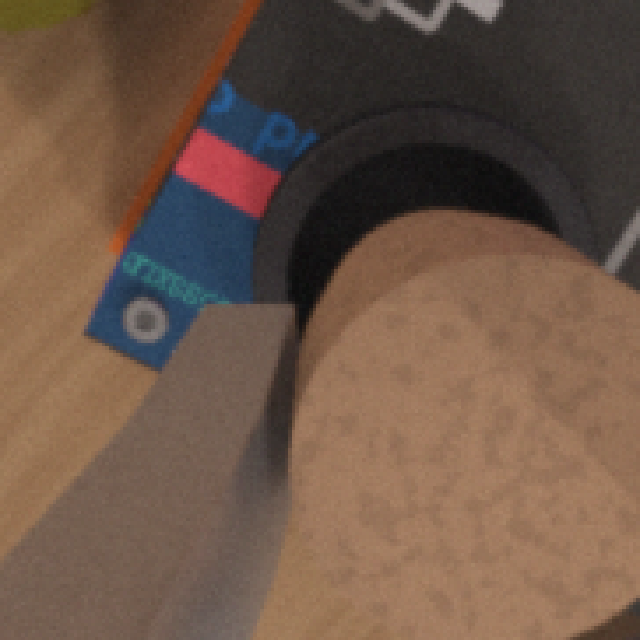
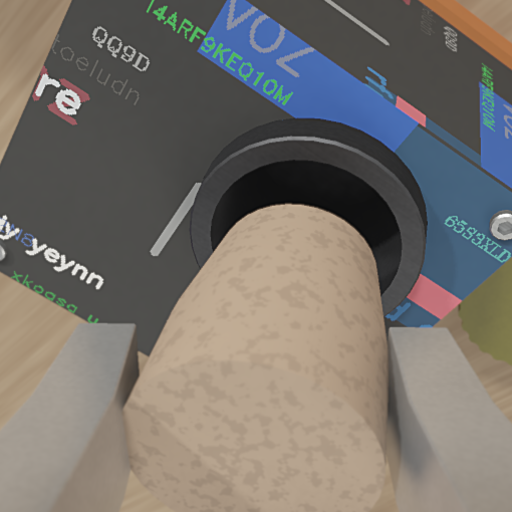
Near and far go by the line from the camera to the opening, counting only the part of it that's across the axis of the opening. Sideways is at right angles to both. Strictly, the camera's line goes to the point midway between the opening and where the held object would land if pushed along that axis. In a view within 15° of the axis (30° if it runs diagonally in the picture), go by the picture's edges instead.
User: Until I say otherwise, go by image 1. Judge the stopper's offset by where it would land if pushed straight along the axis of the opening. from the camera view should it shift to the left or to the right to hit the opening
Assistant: to the right
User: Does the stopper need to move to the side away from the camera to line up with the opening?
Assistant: No
